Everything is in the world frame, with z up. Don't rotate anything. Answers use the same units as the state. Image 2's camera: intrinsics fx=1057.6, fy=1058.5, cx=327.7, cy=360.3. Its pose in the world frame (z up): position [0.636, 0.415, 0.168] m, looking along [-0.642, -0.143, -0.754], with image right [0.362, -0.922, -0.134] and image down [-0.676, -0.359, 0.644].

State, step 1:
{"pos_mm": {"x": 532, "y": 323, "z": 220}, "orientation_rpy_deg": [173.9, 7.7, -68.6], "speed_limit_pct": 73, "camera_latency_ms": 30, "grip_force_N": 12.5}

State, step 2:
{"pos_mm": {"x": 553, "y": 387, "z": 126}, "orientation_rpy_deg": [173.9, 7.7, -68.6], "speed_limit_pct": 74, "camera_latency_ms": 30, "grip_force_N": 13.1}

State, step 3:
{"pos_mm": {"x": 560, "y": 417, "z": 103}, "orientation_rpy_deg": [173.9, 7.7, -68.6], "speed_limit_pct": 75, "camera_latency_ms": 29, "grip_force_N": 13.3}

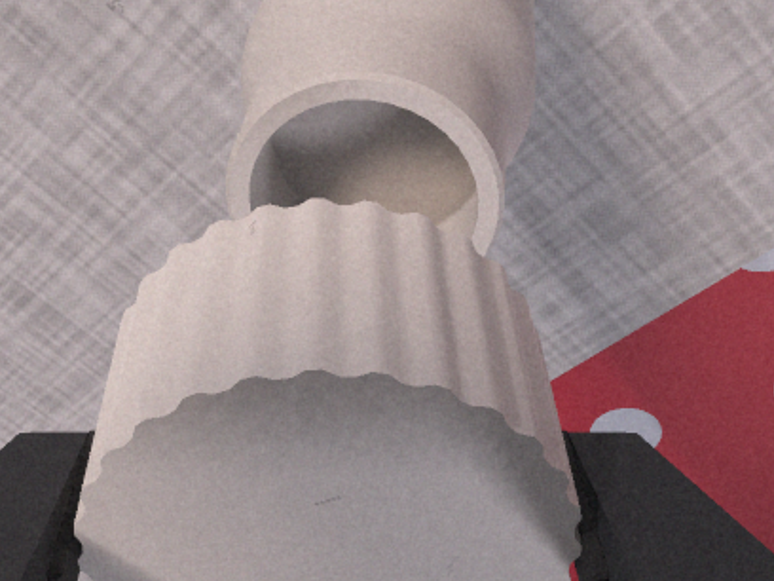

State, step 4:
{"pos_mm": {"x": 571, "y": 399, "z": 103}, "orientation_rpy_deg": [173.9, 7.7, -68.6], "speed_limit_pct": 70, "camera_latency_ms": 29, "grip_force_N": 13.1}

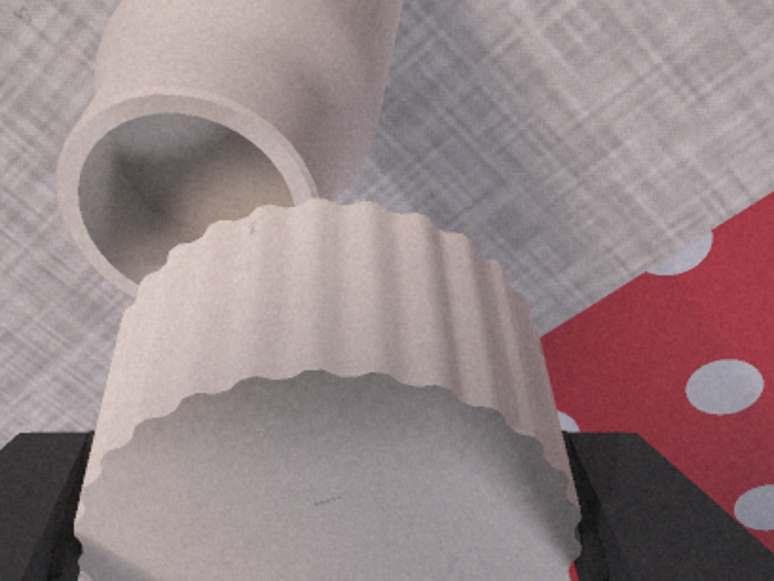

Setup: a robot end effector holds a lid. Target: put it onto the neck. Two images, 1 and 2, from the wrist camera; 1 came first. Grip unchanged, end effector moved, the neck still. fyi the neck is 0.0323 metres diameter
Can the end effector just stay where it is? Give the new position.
{"x": 571, "y": 399, "z": 103}
